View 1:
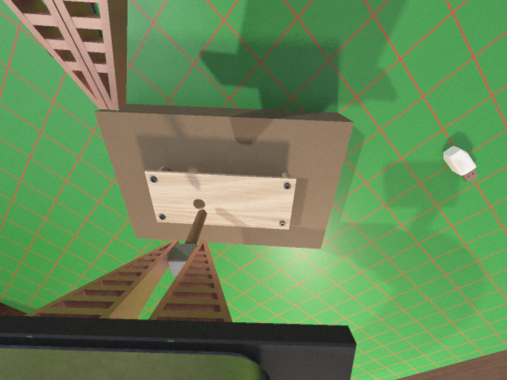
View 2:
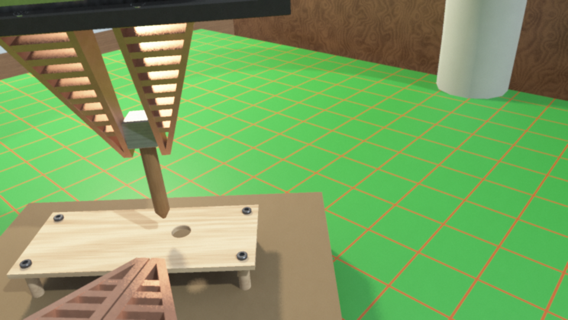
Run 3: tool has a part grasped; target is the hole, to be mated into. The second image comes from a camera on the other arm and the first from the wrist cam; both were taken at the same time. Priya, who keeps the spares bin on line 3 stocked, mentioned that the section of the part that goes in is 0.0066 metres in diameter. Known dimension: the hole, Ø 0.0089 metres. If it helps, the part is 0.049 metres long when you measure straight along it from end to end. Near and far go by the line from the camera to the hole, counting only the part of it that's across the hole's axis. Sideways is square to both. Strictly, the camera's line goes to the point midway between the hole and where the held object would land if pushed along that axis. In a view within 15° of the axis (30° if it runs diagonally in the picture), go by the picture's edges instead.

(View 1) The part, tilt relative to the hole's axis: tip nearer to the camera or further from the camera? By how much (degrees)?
0 deg

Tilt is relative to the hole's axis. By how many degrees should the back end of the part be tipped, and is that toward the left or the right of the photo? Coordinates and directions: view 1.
2°, toward the left.

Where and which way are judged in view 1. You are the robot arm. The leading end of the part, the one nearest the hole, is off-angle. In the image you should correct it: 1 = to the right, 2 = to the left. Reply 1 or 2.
1

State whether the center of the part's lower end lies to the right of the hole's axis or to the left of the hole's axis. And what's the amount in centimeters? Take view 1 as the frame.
Right, 0.5 cm

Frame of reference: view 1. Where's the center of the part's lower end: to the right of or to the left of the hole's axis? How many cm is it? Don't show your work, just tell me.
Right, 0.5 cm

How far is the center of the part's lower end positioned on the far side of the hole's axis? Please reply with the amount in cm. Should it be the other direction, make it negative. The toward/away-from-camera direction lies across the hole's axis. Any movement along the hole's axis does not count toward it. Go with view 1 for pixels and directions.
-0.4

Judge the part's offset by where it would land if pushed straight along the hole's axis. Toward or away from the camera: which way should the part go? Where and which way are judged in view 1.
Away from the camera
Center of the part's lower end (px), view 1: (203, 210)
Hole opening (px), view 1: (199, 204)
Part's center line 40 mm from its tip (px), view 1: (186, 254)
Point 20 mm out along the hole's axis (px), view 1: (190, 221)
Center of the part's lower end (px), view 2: (164, 217)
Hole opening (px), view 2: (181, 231)
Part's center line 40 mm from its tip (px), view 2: (144, 136)
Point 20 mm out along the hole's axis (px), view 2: (174, 195)
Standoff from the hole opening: 0.9 cm
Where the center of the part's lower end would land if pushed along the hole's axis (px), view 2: (167, 233)
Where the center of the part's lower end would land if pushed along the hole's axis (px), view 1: (206, 202)
